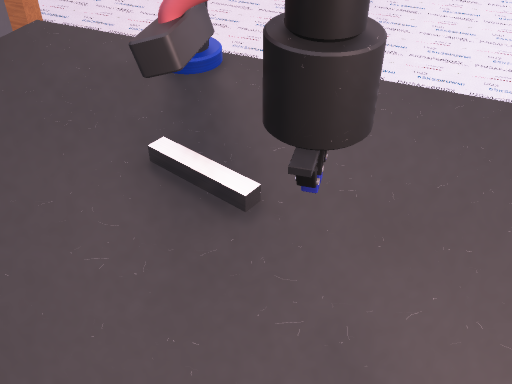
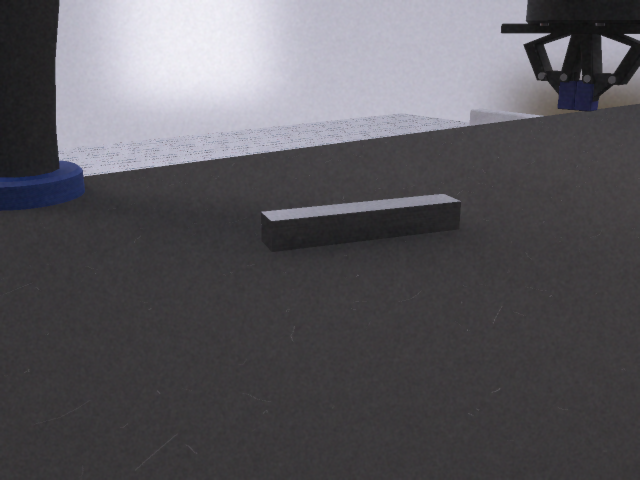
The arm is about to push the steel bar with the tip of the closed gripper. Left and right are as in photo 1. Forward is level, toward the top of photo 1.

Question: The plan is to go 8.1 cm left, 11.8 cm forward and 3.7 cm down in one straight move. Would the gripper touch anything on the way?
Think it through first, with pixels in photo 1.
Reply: Path of the gripper's tip: [311, 183] to [213, 138]
Height above the table: 7.5 cm to 3.8 cm
Nothing is in the way.
Answer: No.
